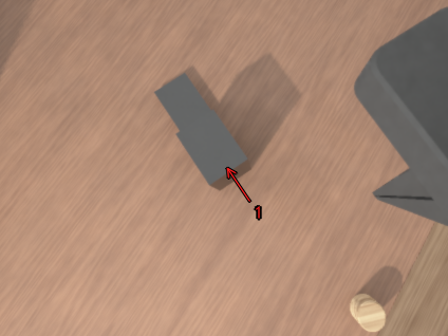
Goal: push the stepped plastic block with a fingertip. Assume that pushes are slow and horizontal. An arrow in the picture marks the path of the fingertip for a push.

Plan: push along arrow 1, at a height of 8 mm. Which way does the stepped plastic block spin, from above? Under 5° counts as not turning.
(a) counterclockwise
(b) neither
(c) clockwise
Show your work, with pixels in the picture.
The push goes from (249, 201) to (227, 168).
In the picture, it goes mostly up.
The center of mass is at (211, 145). Projected to the push's height, it's at (214, 149).
The push's line passes through the center of mass.
Pushing up, through the center of mass, slides it with almost no turn.
Answer: b
